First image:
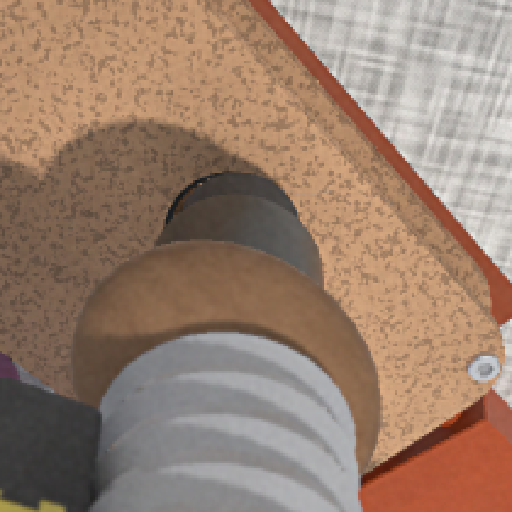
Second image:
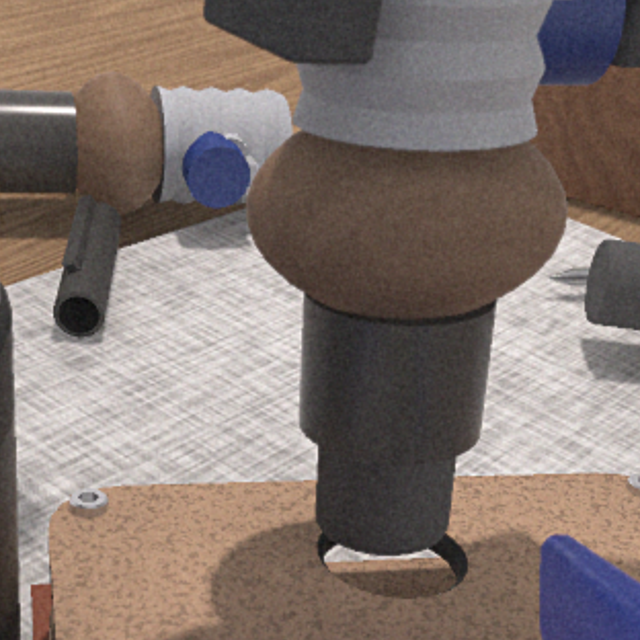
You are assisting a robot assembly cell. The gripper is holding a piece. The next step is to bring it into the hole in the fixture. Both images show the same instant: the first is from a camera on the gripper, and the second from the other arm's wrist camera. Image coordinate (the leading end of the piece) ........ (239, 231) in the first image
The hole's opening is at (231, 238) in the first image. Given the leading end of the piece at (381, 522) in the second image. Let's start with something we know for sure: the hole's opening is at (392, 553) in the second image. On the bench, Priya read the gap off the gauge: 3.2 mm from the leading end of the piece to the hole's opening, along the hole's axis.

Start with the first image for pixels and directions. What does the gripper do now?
Swing the piece's rear end 4° further from the camera, pivoting on its leading end. Move the piece 1.0 mm to the left and 2.8 mm further from the camera. Then slide it straight in.
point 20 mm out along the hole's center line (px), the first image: (227, 314)
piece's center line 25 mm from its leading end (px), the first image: (233, 320)
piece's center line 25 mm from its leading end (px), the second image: (395, 344)
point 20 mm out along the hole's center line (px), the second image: (414, 418)
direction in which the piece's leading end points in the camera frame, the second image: [-0.03, 0.88, 0.47]
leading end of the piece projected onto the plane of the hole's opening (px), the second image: (378, 542)
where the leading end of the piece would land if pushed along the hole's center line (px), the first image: (239, 220)
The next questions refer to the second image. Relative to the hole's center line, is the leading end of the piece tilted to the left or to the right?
right
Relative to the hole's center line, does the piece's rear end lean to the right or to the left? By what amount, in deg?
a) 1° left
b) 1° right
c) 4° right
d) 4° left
d
